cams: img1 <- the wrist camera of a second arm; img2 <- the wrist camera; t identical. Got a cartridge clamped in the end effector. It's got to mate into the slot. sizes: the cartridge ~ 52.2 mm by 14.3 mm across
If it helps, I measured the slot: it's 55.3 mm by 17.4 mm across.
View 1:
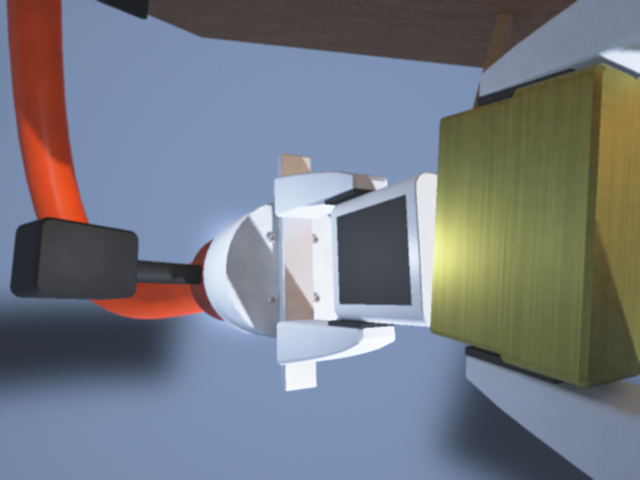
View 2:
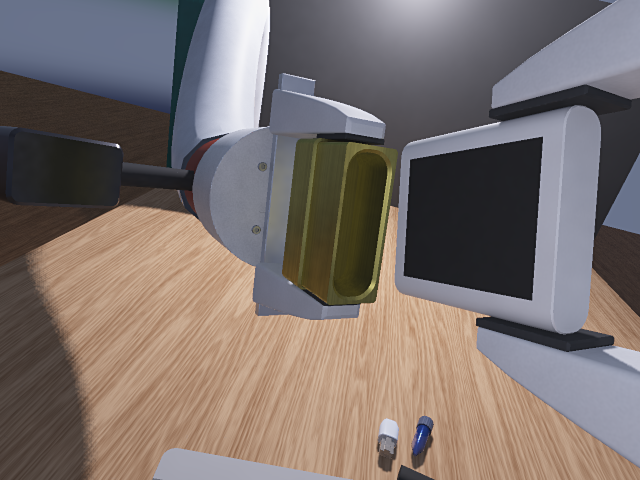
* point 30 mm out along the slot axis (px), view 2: (413, 243)
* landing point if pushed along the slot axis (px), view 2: (382, 211)
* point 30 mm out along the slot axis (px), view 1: (396, 227)
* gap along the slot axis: 1.9 cm
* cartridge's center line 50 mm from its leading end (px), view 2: (550, 220)
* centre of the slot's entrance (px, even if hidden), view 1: (463, 227)
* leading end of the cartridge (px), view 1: (435, 248)
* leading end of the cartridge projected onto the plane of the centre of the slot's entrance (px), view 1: (481, 250)
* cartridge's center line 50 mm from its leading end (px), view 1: (353, 259)
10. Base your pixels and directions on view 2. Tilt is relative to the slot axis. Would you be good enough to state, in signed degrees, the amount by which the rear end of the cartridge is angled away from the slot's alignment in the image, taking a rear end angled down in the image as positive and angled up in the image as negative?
-9°
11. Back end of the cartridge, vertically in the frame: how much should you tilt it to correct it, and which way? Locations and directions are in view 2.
9°, down
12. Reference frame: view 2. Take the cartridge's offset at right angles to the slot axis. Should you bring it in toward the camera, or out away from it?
In toward the camera
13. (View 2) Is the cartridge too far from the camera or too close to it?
Too far from the camera, by 7 mm.
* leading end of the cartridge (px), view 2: (413, 218)
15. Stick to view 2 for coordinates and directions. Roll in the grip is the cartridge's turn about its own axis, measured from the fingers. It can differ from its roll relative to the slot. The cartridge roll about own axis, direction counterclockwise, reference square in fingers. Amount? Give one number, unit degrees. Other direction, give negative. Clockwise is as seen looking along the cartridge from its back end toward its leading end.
0
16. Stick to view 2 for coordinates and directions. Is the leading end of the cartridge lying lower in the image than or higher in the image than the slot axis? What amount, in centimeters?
higher, 0.8 cm
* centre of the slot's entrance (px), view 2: (362, 227)
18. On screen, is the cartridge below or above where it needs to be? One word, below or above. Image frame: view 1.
below
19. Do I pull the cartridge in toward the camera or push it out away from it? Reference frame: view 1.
Pull it in toward the camera, 8 mm.
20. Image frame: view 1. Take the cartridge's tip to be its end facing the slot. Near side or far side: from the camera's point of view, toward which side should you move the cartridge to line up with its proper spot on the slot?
Near side
